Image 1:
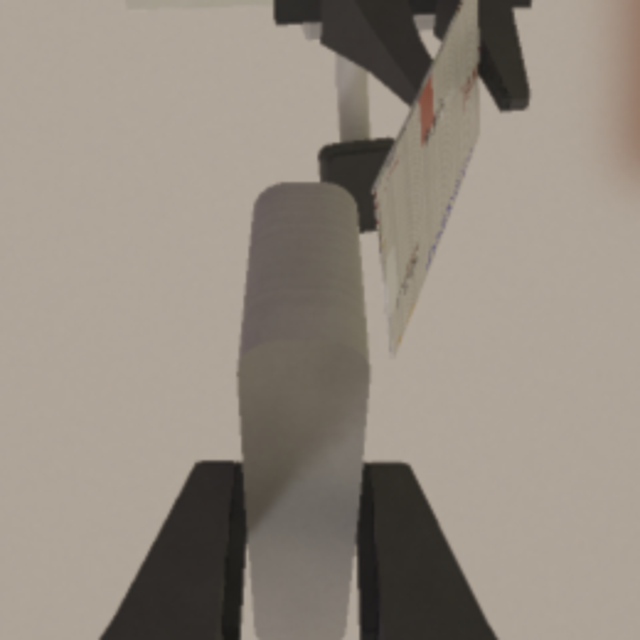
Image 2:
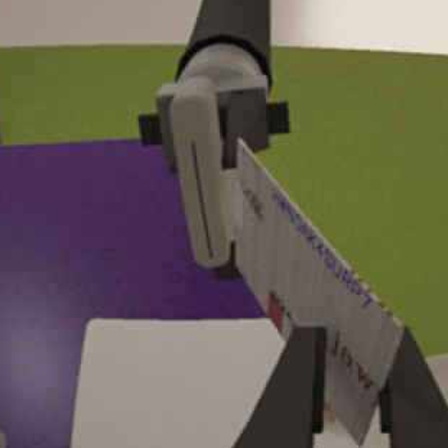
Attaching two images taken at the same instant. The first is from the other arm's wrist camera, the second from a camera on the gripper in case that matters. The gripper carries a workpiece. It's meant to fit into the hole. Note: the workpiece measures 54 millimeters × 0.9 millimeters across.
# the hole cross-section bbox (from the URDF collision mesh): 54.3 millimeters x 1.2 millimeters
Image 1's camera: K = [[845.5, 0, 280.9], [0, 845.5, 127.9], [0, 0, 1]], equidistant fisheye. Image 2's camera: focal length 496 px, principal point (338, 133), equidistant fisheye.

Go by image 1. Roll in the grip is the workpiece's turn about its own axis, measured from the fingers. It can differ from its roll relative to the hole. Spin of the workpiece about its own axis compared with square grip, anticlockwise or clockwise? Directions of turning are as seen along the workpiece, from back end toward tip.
clockwise
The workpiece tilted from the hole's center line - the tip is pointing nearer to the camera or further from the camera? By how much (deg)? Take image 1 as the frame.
further, 10 degrees
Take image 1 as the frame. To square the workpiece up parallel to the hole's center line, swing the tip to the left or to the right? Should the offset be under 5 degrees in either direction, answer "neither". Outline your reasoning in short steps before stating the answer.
Tip at (384, 283)
50 mm back along its center line: (446, 137)
If it were straight, that would be at (369, 161)
The difference has a component of 75.0 px to the right
At about 3.91 px/mm, that's 75.0 / 3.91 = 19.2 mm
Its back end leans asin(19.2 / 50) = 23° that way, so its tip points to the left
=> right
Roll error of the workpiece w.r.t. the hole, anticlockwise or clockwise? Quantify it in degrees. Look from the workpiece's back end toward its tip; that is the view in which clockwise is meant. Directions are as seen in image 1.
clockwise, 6 degrees
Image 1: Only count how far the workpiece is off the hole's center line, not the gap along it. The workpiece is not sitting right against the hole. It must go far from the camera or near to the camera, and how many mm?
Near to the camera, by 13.8 mm.
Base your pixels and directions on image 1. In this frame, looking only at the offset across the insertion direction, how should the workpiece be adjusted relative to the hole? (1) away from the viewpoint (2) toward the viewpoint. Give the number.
2
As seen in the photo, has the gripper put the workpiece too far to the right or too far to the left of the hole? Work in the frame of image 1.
It has put it too far to the right.
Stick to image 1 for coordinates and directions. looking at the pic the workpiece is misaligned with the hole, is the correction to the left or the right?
to the left
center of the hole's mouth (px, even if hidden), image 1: (303, 338)
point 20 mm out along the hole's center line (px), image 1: (304, 267)
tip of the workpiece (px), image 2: (236, 206)
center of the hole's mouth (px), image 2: (201, 203)
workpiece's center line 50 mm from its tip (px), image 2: (305, 303)
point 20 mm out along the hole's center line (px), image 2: (197, 227)
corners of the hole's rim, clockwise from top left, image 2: (191, 144), (194, 144), (212, 256), (209, 256)
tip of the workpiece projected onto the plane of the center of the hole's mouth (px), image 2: (238, 172)
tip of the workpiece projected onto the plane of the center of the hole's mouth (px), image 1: (395, 388)
